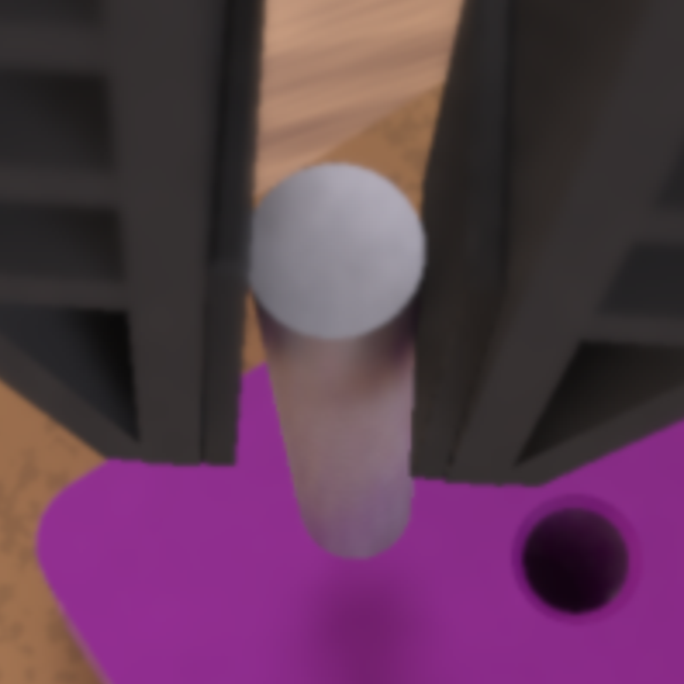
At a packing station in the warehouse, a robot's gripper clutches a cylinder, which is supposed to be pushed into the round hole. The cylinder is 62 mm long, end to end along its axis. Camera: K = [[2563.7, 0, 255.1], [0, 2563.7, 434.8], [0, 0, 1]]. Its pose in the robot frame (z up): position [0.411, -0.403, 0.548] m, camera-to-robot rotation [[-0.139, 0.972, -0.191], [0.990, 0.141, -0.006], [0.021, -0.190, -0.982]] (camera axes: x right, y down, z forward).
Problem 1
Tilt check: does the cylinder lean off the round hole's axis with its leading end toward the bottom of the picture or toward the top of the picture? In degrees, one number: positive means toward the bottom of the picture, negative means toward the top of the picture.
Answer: 0
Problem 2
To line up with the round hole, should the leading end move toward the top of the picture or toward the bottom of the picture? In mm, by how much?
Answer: down, 1.8 mm
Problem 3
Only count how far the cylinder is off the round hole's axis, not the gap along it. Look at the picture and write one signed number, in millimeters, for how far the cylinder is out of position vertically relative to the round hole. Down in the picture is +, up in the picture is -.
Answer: -1.8 mm
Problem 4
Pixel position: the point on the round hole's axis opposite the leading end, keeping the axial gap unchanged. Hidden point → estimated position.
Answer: (605, 531)
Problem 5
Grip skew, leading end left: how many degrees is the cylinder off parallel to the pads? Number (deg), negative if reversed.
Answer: -4
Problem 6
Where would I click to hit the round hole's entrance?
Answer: (577, 559)
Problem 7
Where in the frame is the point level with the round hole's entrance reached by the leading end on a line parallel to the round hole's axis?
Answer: (344, 532)
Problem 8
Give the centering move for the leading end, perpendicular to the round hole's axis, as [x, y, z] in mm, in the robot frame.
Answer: [-0.4, 15.9, 0.0]
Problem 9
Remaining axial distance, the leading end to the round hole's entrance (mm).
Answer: Unclear from nearly end-on: roughly 5 to 24 mm. A side view would help.
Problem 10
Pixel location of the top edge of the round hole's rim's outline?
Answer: (575, 505)
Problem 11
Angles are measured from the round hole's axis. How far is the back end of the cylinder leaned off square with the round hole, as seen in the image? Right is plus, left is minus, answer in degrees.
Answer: -4°
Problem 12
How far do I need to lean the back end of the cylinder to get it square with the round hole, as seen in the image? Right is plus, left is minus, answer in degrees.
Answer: 4°
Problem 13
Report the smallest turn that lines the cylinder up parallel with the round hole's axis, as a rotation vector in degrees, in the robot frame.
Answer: [-4, -1, 0]
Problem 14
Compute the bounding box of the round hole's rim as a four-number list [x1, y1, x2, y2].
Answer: [523, 505, 631, 612]
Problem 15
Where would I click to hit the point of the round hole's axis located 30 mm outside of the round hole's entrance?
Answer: (653, 483)
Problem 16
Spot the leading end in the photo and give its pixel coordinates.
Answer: (355, 502)
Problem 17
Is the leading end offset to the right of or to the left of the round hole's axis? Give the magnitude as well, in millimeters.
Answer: left, 15.8 mm
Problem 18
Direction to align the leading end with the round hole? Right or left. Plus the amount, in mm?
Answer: right, 15.8 mm
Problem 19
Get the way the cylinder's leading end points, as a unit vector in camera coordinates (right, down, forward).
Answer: [0.05, 0.19, 0.98]
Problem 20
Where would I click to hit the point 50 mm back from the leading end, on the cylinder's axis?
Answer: (339, 320)
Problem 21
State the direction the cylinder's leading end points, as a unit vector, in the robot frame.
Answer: [-0.01, 0.07, -1.00]
